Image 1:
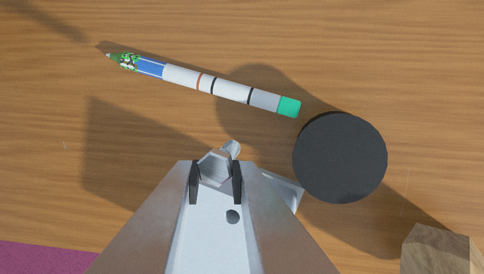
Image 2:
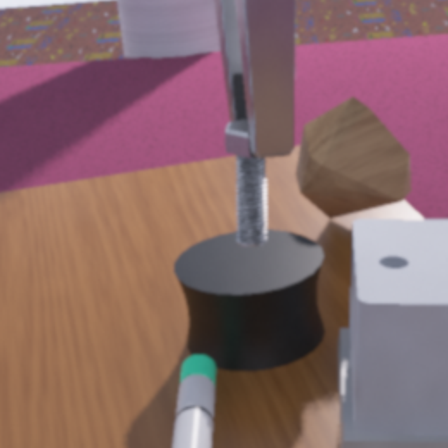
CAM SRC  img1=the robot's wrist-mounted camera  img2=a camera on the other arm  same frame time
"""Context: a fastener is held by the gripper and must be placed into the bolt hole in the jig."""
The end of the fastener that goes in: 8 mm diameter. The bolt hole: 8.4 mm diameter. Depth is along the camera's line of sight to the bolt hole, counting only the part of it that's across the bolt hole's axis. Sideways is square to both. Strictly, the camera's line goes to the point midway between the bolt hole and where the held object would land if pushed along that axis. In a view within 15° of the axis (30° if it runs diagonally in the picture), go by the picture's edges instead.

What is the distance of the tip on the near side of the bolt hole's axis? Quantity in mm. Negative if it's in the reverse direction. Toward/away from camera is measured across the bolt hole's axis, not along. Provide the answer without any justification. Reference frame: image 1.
+36

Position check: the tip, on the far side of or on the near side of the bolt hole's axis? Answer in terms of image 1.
near side

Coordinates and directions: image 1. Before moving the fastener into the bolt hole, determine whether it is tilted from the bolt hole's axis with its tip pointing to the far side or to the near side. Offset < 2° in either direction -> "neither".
neither
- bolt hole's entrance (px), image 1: (232, 217)
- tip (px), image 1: (232, 147)
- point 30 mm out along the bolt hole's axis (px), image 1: (216, 247)
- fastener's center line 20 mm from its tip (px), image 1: (221, 160)
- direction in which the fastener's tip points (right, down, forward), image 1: [0.19, -0.23, 0.95]
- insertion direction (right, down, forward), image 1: [0.19, -0.23, 0.95]
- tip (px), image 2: (251, 241)
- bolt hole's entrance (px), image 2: (393, 262)
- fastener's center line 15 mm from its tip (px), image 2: (251, 188)
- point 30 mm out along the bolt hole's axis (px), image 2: (398, 161)
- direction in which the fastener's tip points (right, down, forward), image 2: [-0.01, 0.94, 0.35]
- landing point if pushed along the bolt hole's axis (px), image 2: (252, 276)
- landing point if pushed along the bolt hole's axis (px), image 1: (237, 142)
